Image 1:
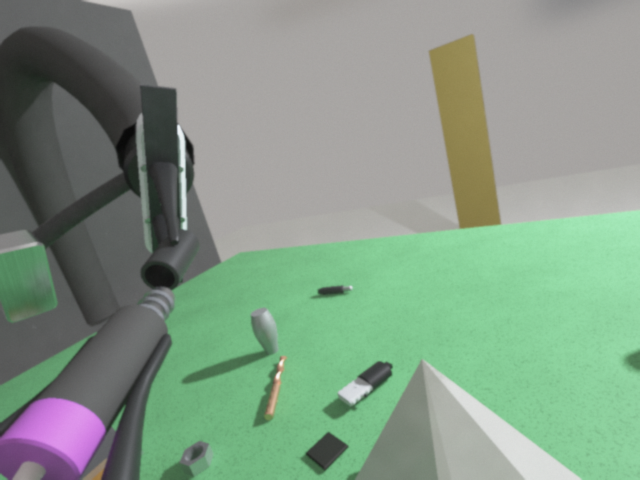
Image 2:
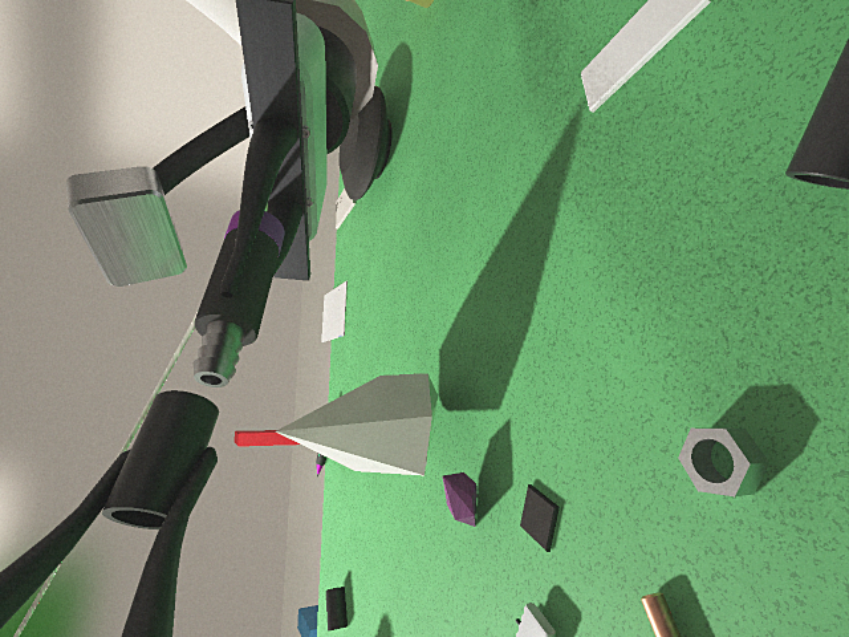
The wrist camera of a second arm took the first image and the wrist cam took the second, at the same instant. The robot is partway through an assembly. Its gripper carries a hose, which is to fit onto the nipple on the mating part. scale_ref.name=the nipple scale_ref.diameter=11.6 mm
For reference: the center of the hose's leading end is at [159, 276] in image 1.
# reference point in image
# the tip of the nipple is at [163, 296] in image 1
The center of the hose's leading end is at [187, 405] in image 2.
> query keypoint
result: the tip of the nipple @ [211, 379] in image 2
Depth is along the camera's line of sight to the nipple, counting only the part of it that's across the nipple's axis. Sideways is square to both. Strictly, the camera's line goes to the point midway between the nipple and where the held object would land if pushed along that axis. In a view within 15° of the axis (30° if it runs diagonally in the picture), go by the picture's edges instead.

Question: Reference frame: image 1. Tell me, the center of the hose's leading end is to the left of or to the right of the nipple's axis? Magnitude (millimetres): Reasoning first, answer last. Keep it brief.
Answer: Leading end at [159, 276], nipple at [163, 296]
Gap along the axis ≈ 11.2 mm
Pushed straight on, it lands at [146, 292]
Its miss has a component of 15.8 px to the left
Scale that way ≈ 2.76 px/mm
Offset = 15.8 / 2.76 = 5.7 mm
Answer: left, 5.7 mm

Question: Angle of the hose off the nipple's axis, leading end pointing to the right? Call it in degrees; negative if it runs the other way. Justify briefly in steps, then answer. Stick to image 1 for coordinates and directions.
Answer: Leading end at [159, 276]
20 mm back along its center line: [177, 251]
If it were straight, that would be at [179, 253]
The difference has a component of 3.0 px to the left
At about 2.29 px/mm, that's 3.0 / 2.29 = 1.3 mm
Its tail end leans asin(1.3 / 20) = 4° that way, so its leading end points to the right
Answer: 4

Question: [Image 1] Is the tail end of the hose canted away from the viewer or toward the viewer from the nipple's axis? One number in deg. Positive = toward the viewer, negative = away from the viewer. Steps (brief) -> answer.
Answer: Leading end at [159, 276]
20 mm back along its center line: [177, 251]
If it were straight, that would be at [179, 253]
The difference has a component of 0.0 px toward the viewer
At about 1.82 px/mm, that's 0.0 / 1.82 = 0.0 mm
Its tail end leans asin(0.0 / 20) = 0° that way
Answer: 0
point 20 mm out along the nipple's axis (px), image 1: [184, 269]
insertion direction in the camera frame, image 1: [-0.04, 0.44, -0.90]
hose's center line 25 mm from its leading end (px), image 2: [147, 505]
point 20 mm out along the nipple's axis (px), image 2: [190, 448]
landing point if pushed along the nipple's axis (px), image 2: [200, 368]

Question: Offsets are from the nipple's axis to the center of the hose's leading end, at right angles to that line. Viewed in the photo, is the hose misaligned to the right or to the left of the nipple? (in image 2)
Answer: Left

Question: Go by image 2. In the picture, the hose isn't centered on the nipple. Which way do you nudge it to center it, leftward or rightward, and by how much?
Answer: Rightward, 3.6 mm
